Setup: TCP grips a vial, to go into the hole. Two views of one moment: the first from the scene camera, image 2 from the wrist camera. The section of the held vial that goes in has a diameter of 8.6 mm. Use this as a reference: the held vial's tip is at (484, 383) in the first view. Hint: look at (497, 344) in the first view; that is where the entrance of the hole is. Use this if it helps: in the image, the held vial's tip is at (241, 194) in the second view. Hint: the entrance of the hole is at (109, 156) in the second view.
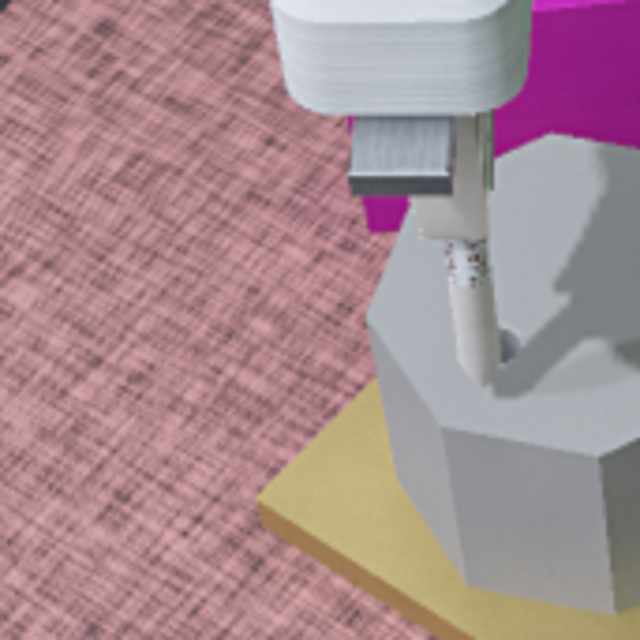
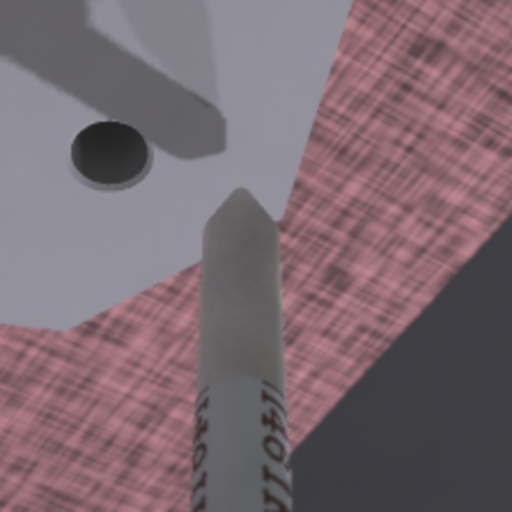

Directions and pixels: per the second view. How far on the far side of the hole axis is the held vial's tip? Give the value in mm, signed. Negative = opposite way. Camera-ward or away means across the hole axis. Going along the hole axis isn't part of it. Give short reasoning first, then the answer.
The second view: tip at (241, 194), hole at (109, 156)
The first view: tip at (484, 383), hole at (497, 344)
Let g be the gap along the axis, d the offset away from the second view's camera, and s the offset to the right in the second view
s ≈ 15.3 mm
In the second view it looks 3.9 mm out along the axis: 0.57 g + 0.82 d - 0.07 s = 3.9
In the first view it looks -3.9 mm across the axis (right is positive): -0.99 d - 0.16 s = -3.9
Solving: g = 6.6 mm, d = 1.5 mm
Final answer: 1.5

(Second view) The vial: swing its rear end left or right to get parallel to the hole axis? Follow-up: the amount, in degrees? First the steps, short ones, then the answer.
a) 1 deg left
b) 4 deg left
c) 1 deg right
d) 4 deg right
Tip at (241, 194)
30 mm back along its center line: (241, 383)
If it were straight, that would be at (262, 382)
The difference has a component of 21.1 px left
At about 10.41 px/mm, that's 21.1 / 10.41 = 2.0 mm
Its rear end leans asin(2.0 / 30) = 4° that way, so its tip points right
Final answer: d
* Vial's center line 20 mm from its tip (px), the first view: (475, 316)
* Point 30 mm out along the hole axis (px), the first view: (484, 251)
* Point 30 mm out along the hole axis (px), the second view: (102, 329)
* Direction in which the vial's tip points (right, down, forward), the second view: [0.00, -0.55, 0.83]
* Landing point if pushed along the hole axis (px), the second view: (237, 161)
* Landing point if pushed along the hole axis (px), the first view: (486, 403)
